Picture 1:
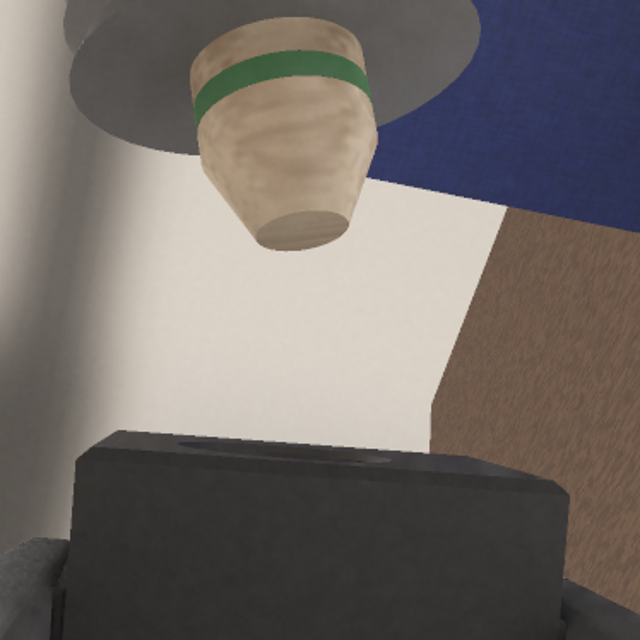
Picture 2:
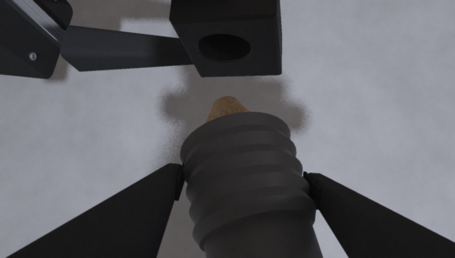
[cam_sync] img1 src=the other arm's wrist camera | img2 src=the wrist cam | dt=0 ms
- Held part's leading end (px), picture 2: [225, 104]

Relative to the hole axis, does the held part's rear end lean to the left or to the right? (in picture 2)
Right

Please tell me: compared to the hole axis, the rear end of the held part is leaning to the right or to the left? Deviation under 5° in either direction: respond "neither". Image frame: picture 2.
Right
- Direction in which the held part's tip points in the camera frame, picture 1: [0.14, 0.95, -0.26]
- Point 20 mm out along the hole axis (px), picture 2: [221, 85]
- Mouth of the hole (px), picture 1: [283, 451]
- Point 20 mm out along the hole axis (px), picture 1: [295, 302]

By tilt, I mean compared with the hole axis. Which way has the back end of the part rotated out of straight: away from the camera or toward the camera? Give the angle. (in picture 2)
Toward the camera, 15°
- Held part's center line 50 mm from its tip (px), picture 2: [249, 201]
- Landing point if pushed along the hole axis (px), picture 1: [285, 450]
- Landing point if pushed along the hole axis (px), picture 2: [228, 49]
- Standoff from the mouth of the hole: 30 mm
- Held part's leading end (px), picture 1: [302, 231]
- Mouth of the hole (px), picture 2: [224, 49]
